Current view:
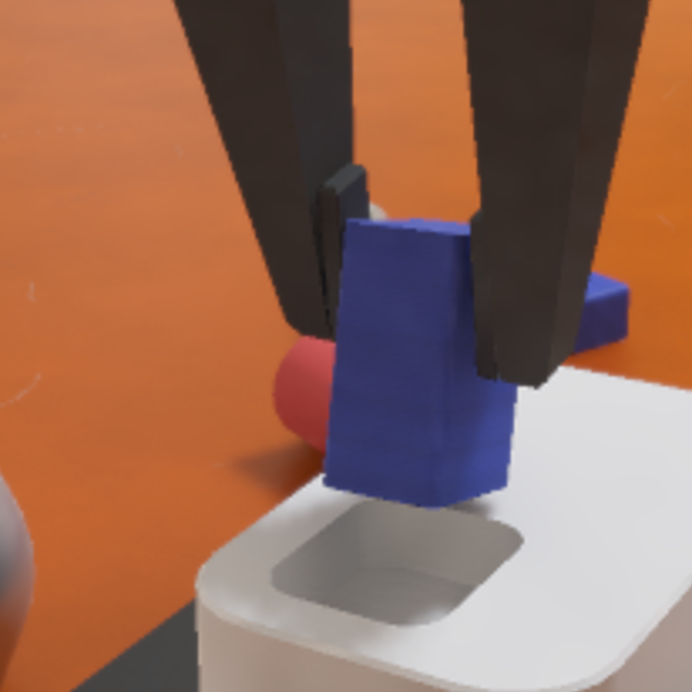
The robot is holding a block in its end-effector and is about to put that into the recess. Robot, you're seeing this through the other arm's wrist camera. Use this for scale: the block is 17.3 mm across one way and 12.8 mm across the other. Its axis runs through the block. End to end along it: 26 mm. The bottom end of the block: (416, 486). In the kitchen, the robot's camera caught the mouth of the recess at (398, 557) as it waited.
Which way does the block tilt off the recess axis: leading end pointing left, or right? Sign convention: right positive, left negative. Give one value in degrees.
-5.3
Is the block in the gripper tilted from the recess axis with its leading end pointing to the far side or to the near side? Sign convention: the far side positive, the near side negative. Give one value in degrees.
-14.6
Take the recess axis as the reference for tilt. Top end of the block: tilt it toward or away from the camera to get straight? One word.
toward
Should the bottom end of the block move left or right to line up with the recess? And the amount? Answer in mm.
left, 1.8 mm
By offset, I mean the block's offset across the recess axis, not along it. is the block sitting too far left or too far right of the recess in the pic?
too far right
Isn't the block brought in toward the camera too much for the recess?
No
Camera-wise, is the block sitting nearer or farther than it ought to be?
farther
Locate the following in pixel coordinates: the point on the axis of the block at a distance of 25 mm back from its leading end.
(441, 232)
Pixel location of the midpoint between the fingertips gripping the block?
(426, 349)
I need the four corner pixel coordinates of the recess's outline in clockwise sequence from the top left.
(250, 584), (373, 490), (539, 531), (427, 635)
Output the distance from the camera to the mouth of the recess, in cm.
17.8 cm
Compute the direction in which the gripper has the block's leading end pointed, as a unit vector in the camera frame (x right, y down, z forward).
[-0.08, 0.98, 0.18]
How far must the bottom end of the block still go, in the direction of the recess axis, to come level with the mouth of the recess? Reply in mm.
3.7 mm
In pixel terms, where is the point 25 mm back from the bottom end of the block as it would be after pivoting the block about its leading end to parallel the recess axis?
(417, 244)
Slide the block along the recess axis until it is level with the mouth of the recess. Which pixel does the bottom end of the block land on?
(416, 519)
